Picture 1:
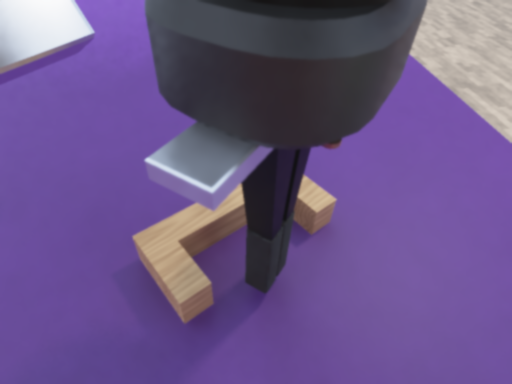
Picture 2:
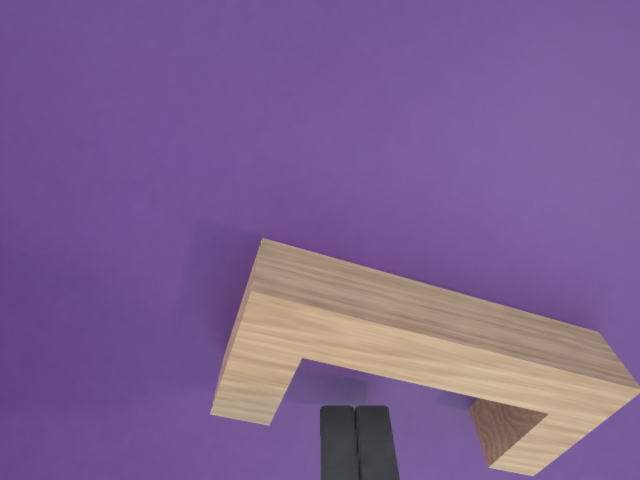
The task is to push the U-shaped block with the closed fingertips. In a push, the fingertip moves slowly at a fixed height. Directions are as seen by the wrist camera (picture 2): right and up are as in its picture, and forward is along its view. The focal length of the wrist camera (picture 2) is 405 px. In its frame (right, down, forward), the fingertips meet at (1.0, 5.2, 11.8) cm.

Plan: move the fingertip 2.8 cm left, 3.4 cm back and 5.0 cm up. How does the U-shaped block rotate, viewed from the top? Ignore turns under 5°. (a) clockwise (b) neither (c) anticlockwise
a

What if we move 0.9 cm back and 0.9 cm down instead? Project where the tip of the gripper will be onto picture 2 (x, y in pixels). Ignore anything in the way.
(356, 464)

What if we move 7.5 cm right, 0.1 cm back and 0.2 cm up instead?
(612, 411)
